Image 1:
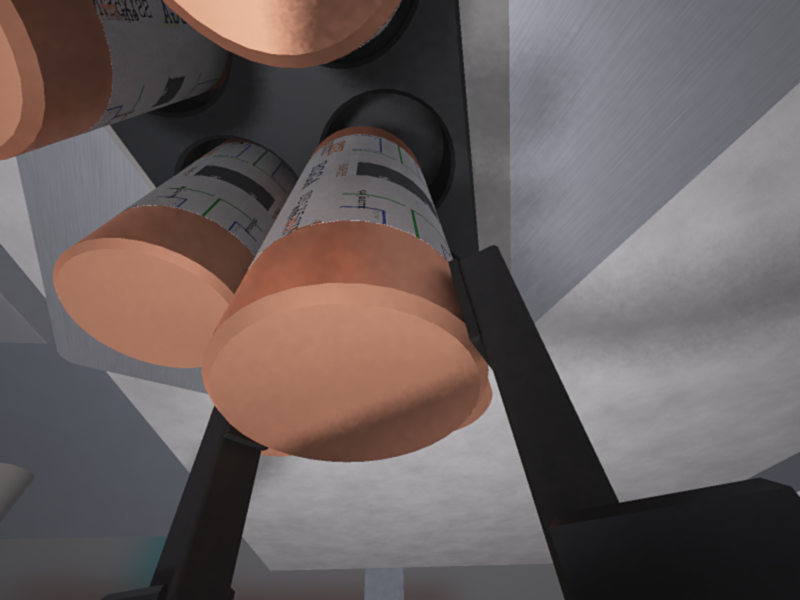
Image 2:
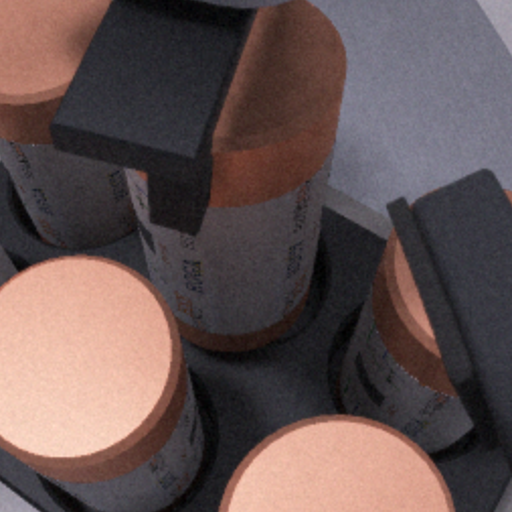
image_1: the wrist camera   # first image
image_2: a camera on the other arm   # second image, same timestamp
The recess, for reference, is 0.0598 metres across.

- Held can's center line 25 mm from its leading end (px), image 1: [364, 213]
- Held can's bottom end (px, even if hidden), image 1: [365, 189]
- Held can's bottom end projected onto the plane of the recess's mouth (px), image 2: [232, 294]
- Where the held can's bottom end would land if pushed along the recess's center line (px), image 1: [366, 181]
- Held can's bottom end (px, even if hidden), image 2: [231, 281]
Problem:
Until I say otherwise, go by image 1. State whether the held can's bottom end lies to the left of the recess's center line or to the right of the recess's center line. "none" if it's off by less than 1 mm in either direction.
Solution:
Left
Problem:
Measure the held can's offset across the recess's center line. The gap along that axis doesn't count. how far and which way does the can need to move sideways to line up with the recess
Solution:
8.9 mm right
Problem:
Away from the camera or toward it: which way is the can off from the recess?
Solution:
away
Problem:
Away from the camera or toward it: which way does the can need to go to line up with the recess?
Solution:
toward
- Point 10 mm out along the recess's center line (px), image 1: [386, 177]
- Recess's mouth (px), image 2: [242, 267]
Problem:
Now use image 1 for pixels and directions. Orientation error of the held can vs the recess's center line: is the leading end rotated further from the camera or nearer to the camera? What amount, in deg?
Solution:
Further, 1°
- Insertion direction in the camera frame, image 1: [-0.03, -0.64, 0.76]
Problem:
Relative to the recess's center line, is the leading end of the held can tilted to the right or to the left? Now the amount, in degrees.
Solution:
Left, 1°
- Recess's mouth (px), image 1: [386, 170]
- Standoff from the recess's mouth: 10.2 mm
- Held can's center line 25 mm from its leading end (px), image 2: [230, 244]
